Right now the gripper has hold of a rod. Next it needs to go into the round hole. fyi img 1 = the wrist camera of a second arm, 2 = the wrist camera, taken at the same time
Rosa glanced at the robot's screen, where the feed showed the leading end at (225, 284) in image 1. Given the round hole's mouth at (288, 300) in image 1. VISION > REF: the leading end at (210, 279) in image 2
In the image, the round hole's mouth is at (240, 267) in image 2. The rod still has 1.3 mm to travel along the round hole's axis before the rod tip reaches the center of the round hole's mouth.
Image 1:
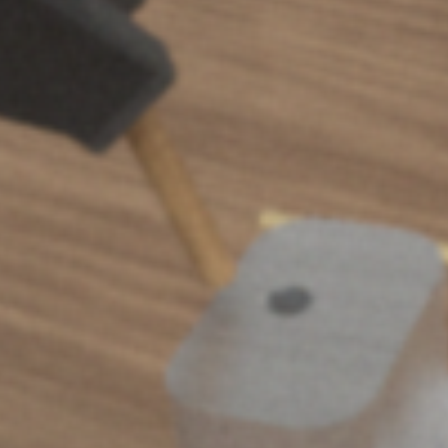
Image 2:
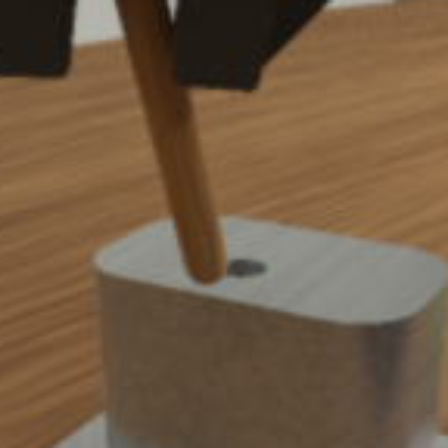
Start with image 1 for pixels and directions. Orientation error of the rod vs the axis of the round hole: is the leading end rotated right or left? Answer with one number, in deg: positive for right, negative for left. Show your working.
Leading end at (225, 284)
20 mm back along its center line: (150, 141)
If it were straight, that would be at (206, 138)
The difference has a component of 57.3 px left
At about 9.01 px/mm, that's 57.3 / 9.01 = 6.4 mm
Its top leans asin(6.4 / 20) = 19° that way, so its leading end points right
Answer: 19

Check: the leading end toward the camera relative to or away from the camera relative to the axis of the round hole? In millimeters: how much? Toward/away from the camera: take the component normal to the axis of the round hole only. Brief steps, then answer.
Image 1: leading end at (225, 284), round hole at (288, 300)
Image 2: leading end at (210, 279), round hole at (240, 267)
Let g be the gap along the axis, d the offset away from image 1's camera, and s the offset to the right in image 1
s ≈ -7.2 mm
In image 1 it looks 2.5 mm out along the axis: 0.81 g + 0.58 d + 0.01 s = 2.5
In image 2 it looks -3.2 mm across the axis (right is positive): -1.0 d + 0.06 s = -3.2
Solving: g = 1.2 mm, d = 2.8 mm
Answer: Away, 2.8 mm

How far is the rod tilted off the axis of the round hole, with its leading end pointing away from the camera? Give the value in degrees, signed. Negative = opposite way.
-8
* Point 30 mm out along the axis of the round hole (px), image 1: (265, 73)
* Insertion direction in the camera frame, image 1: [0.03, 0.79, 0.61]
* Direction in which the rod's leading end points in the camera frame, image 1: [0.36, 0.79, 0.50]
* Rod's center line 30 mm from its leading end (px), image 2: (147, 22)
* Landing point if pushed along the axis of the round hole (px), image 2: (210, 290)
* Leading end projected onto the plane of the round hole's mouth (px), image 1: (226, 293)
